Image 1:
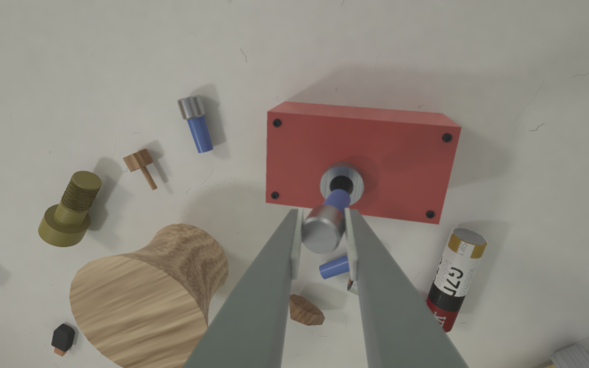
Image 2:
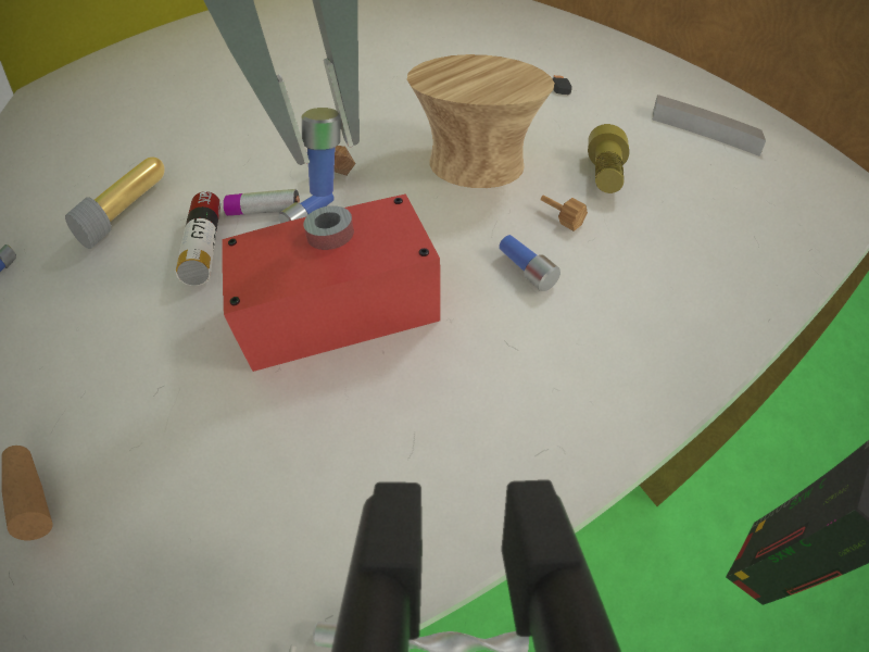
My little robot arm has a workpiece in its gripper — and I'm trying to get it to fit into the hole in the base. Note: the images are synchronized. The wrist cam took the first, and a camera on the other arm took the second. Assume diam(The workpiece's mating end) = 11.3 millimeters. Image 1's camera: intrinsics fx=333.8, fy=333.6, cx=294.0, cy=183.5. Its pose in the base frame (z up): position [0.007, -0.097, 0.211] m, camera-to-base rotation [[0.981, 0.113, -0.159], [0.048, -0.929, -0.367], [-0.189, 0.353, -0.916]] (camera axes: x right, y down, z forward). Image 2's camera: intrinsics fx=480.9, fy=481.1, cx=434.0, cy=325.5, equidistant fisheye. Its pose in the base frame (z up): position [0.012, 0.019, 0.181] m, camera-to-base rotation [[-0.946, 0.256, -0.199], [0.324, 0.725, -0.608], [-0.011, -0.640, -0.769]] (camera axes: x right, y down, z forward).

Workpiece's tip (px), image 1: x=339, y=199
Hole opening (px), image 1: x=341, y=186
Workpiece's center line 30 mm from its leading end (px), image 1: x=322, y=229
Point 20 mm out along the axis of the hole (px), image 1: x=338, y=202
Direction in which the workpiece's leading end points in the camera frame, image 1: [0.34, -0.35, 0.87]
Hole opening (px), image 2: x=327, y=220
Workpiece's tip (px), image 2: x=321, y=190
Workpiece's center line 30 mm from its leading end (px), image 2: x=321, y=127
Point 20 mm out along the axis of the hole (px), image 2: x=320, y=183
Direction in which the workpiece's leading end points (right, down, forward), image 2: [-0.12, 0.68, 0.72]
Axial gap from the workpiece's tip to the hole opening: 16.4 mm
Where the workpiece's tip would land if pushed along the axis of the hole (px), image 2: x=327, y=220
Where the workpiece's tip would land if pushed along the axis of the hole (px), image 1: x=341, y=186
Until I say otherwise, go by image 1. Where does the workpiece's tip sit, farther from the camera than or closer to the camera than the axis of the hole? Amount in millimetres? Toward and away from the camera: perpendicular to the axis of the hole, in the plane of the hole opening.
Closer, 0.1 mm
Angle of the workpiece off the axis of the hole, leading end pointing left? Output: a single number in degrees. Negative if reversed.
-9
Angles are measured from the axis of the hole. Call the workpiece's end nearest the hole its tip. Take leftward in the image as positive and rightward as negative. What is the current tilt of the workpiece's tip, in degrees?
-9°
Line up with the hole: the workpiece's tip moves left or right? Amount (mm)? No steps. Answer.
Left, 0.1 mm
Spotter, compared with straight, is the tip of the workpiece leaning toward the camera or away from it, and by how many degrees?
Toward the camera, 2°
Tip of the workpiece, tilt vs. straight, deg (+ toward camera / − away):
2°
